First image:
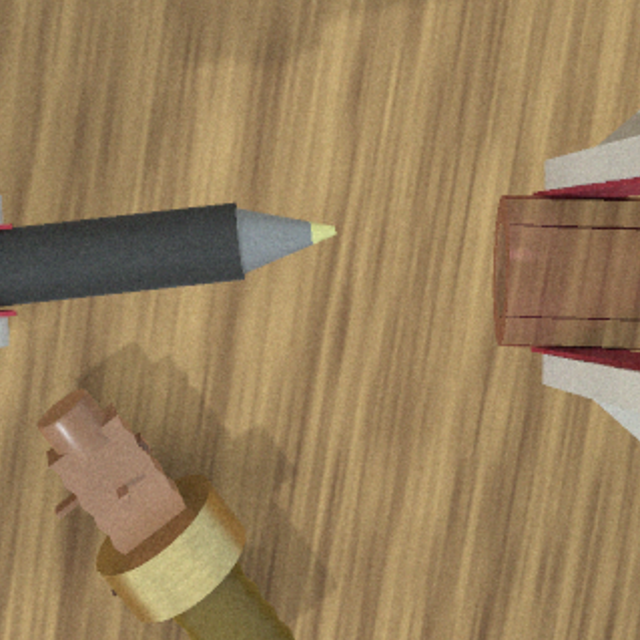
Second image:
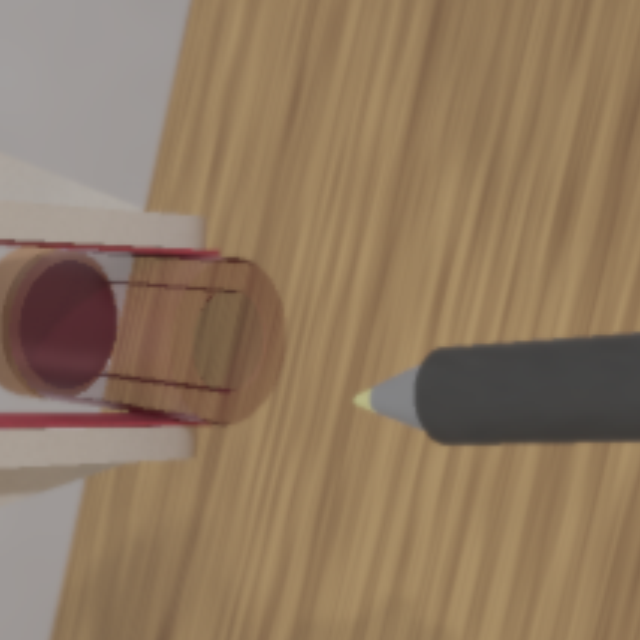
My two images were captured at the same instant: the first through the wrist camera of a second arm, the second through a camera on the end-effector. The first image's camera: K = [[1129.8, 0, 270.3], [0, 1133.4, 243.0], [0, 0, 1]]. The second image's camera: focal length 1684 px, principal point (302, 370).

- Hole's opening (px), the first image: (500, 270)
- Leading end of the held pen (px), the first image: (335, 230)
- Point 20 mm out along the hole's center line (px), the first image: (334, 266)
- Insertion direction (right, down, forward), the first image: [1.00, 0.02, -0.10]
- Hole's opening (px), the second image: (230, 341)
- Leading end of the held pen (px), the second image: (357, 400)
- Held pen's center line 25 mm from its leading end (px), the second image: (564, 390)
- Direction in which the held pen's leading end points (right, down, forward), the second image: [-0.70, 0.05, 0.71]
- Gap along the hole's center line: 19.9 mm
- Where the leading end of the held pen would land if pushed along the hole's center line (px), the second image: (212, 381)
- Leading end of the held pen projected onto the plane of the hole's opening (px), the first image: (503, 234)
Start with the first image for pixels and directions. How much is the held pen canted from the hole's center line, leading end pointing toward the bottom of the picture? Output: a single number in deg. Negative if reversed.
-8
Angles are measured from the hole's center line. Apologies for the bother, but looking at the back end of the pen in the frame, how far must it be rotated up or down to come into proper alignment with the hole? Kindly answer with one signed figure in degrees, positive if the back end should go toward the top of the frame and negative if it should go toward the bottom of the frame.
+8°
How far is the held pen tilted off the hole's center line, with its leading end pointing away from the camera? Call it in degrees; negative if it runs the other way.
5
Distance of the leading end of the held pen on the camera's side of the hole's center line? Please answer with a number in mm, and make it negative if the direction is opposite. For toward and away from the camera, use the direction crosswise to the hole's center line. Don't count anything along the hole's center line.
2.5
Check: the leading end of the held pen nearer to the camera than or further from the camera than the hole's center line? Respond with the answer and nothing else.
Nearer
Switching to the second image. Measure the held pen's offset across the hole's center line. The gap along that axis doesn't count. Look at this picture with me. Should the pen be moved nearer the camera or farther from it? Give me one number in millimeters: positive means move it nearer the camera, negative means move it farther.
-2.1 mm
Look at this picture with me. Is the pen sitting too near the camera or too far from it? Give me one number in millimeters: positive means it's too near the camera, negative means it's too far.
+2.1 mm
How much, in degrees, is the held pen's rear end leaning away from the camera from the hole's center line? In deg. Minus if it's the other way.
-5
